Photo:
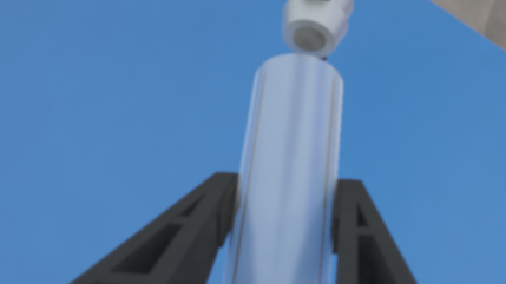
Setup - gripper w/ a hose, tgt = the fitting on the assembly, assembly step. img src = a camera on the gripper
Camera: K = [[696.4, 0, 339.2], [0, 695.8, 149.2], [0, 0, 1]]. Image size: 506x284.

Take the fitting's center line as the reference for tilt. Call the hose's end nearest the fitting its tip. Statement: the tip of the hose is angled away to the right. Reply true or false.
false
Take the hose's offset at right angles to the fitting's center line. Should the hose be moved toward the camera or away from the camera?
toward the camera
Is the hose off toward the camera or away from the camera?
away from the camera
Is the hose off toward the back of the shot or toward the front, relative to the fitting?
Toward the back
